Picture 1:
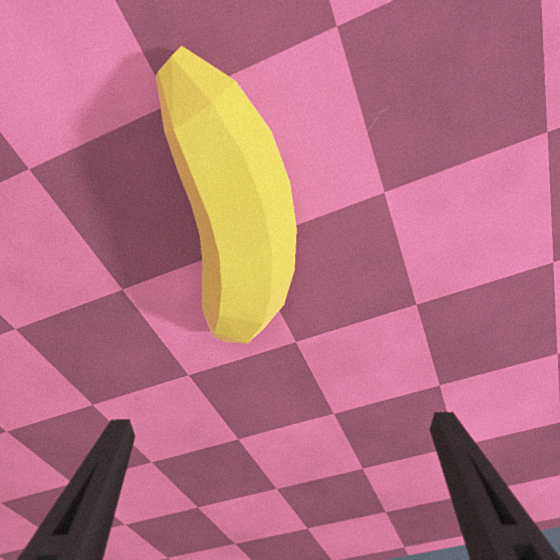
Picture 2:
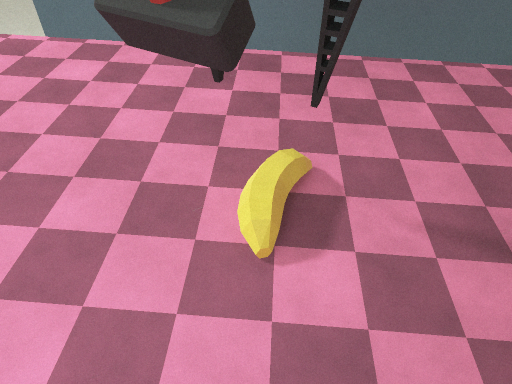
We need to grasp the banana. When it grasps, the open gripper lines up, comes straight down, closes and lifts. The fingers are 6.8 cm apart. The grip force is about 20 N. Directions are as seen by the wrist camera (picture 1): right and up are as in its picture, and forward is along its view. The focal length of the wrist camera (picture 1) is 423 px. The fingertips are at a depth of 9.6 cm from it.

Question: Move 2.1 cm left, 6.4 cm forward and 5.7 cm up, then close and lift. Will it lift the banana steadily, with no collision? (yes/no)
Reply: yes
